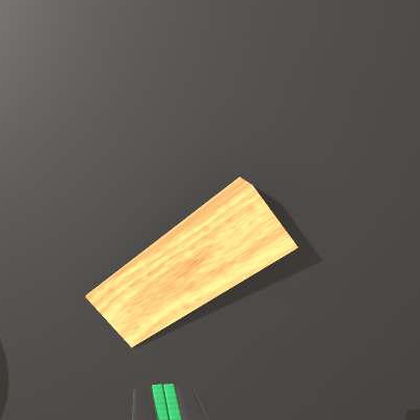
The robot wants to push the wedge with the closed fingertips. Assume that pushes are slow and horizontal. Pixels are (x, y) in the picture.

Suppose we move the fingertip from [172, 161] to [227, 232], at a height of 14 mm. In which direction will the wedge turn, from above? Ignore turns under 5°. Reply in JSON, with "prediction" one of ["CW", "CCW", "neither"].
{"prediction": "CW"}
